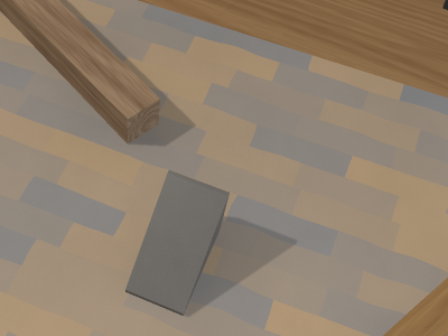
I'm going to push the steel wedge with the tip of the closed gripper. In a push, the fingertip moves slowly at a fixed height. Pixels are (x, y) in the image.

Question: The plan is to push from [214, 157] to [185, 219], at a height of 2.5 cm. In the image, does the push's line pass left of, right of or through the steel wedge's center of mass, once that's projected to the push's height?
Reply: Through it

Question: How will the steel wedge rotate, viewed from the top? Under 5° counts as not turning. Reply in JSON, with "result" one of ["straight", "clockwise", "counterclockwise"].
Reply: {"result": "straight"}
